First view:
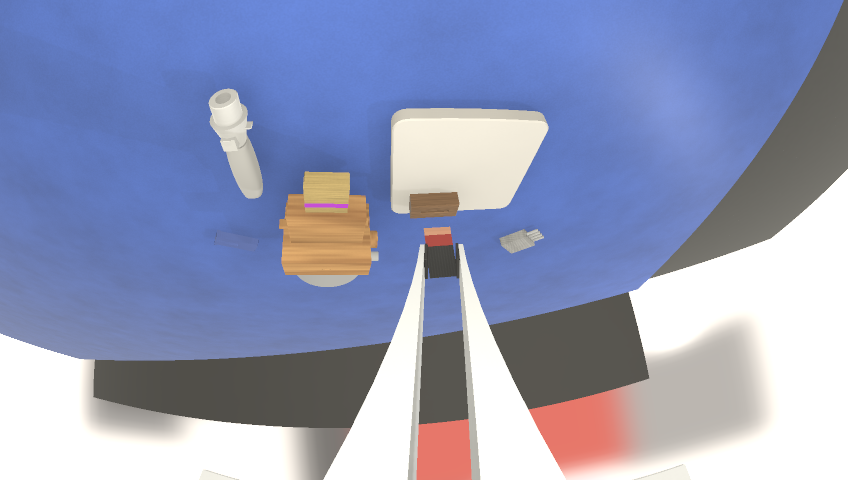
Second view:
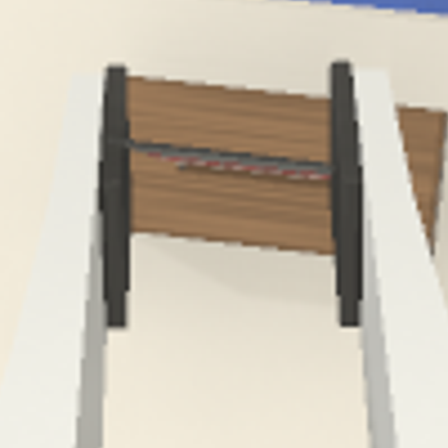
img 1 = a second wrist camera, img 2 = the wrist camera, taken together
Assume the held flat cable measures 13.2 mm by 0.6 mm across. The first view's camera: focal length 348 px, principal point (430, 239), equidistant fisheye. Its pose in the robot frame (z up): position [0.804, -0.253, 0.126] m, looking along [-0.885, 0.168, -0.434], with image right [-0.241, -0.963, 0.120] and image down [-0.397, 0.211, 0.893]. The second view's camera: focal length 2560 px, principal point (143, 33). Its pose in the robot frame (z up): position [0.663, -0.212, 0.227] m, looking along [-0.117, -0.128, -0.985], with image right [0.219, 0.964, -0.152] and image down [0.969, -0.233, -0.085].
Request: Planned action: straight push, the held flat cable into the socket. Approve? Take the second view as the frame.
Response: Yes. It's lined up and straight, so push it straight in.
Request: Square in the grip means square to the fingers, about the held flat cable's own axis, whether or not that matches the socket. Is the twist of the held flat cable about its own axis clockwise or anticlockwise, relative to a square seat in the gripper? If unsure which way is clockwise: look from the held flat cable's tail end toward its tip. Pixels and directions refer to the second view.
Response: clockwise
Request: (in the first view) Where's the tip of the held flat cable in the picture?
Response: (436, 227)
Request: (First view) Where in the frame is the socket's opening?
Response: (434, 211)
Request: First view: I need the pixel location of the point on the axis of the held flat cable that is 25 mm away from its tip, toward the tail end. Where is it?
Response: (443, 275)
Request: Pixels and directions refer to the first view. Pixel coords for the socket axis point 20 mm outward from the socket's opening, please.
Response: (439, 247)
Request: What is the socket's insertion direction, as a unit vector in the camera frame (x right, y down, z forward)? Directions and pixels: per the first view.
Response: [-0.12, -0.89, 0.43]
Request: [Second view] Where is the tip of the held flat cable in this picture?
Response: (260, 168)
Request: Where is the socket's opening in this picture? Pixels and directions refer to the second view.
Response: (273, 170)
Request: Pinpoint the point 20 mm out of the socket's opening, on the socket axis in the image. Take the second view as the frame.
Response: (243, 160)
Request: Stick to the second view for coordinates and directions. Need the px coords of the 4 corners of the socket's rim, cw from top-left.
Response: (181, 148), (370, 170), (367, 191), (178, 169)
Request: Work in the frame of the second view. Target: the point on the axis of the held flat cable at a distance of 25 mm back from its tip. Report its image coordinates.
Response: (217, 153)
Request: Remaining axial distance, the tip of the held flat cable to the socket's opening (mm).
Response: 9 mm
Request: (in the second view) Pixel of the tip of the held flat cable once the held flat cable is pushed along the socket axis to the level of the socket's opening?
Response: (273, 172)
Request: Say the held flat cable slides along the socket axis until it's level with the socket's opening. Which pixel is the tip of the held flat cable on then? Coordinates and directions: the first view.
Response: (434, 211)
